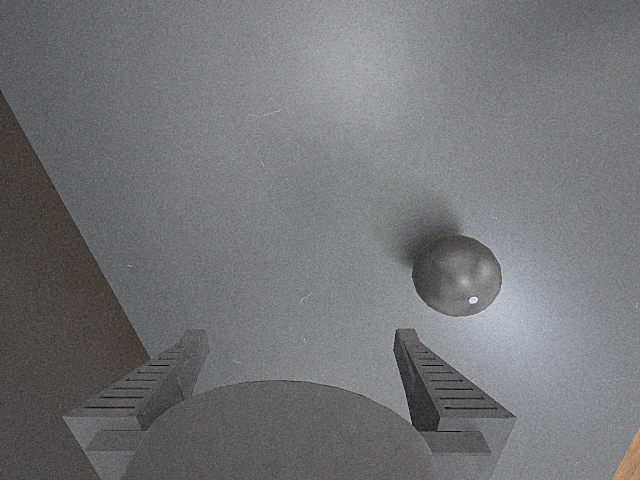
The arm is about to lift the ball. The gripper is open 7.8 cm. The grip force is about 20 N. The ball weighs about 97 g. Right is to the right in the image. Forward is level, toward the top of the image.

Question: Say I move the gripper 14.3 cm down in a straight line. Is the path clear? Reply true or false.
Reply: true
